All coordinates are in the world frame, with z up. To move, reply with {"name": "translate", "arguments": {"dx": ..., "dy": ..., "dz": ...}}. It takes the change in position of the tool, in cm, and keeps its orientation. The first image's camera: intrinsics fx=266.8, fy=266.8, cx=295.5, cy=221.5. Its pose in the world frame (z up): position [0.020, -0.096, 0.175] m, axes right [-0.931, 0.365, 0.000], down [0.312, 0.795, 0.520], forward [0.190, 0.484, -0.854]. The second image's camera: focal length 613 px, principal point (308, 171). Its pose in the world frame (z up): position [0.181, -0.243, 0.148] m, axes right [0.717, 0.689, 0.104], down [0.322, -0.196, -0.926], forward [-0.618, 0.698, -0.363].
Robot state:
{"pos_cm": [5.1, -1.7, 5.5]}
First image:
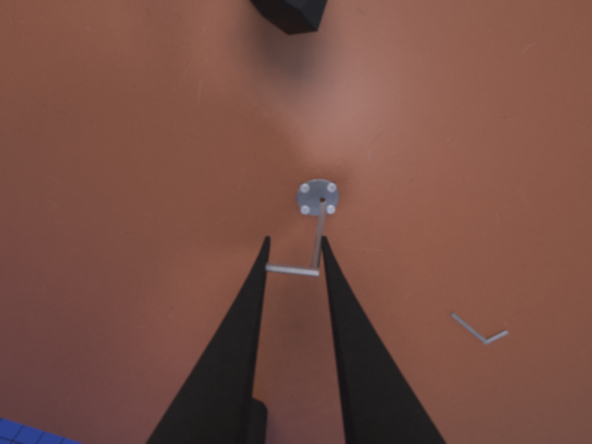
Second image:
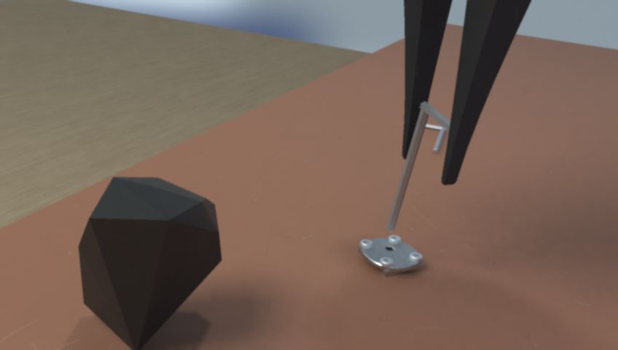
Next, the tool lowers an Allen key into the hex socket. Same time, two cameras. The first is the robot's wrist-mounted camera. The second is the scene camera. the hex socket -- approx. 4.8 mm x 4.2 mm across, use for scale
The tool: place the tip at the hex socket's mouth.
{"name": "translate", "arguments": {"dx": 0.1, "dy": 0.2, "dz": -1.1}}
